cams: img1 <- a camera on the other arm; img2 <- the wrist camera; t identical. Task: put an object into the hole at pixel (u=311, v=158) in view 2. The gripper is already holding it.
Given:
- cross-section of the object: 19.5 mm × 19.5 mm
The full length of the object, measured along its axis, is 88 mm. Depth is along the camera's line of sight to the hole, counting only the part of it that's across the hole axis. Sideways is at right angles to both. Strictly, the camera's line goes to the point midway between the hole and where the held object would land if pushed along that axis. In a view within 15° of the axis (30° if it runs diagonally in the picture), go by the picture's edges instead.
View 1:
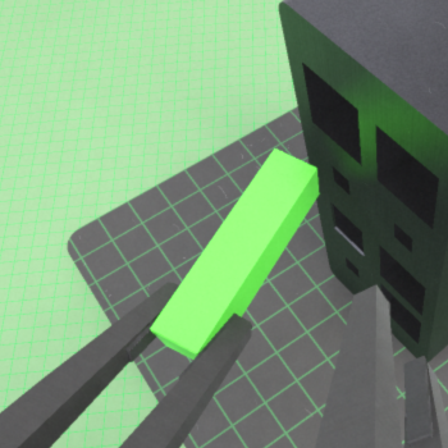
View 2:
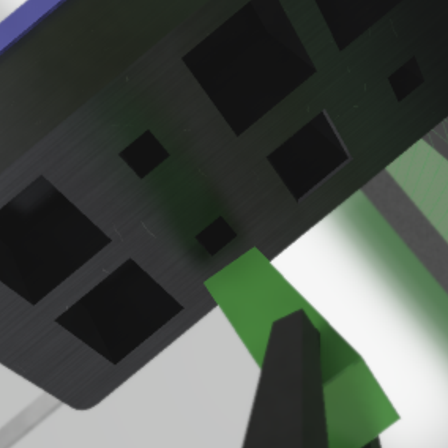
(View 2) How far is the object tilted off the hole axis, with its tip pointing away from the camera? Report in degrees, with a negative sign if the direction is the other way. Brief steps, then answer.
If it were straight, the object would be seen about 45° from end-on
It's seen about 24° from end-on
Its back end leans 45 - 24 = 21° closer to the camera, so its tip points farther from the camera
Answer: +21
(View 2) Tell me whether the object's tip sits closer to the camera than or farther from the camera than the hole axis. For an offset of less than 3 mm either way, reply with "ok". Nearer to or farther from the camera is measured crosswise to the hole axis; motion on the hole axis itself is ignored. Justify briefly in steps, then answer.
View 2: tip at (245, 287), hole at (311, 158)
View 1: tip at (298, 171), hole at (347, 229)
Let g be the gap along the axis, d the offset away from view 2's camera, and s the offset to the right in view 2
s ≈ -42.3 mm
In view 2 it looks 11.8 mm out along the axis: 0.65 g + 0.75 d + 0.1 s = 11.8
In view 1 it looks 1.7 mm out along the axis: 0.95 g + 0.16 d + 0.26 s = 1.7
Solving: g = 11.4 mm, d = 11.5 mm
Answer: farther
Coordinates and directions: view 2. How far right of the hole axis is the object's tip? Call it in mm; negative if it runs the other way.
-42.3
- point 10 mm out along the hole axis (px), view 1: (331, 241)
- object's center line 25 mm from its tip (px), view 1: (267, 217)
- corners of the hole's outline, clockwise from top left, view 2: (269, 157), (323, 112), (350, 159), (299, 200)
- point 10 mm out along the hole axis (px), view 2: (326, 173)
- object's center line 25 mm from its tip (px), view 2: (266, 315)
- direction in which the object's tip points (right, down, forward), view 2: [-0.32, -0.37, 0.87]
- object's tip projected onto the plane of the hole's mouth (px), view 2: (230, 267)
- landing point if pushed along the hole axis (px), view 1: (319, 156)
